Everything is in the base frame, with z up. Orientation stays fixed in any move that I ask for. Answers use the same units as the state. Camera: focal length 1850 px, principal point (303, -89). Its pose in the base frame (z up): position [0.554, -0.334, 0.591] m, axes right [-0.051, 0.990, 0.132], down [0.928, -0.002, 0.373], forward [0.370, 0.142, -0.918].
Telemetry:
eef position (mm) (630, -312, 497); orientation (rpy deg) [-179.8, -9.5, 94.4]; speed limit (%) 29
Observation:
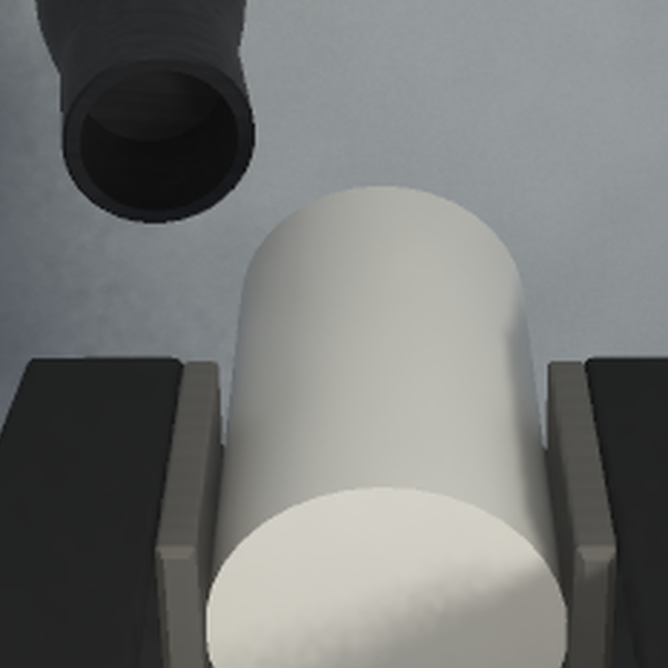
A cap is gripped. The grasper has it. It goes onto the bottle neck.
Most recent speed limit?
29%
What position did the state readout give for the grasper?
(630, -312, 497)
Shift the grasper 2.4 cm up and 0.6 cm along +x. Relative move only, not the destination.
(6, 0, 24)
